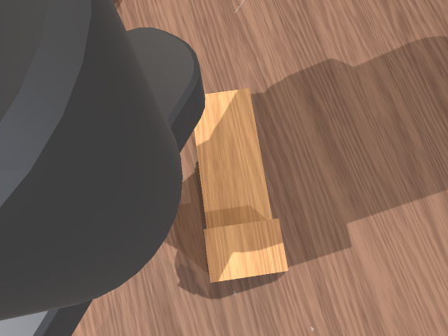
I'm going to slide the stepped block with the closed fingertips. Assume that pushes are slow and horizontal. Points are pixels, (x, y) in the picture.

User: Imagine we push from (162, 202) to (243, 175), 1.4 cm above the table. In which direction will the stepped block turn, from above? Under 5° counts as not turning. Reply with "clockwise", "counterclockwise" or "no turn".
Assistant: clockwise
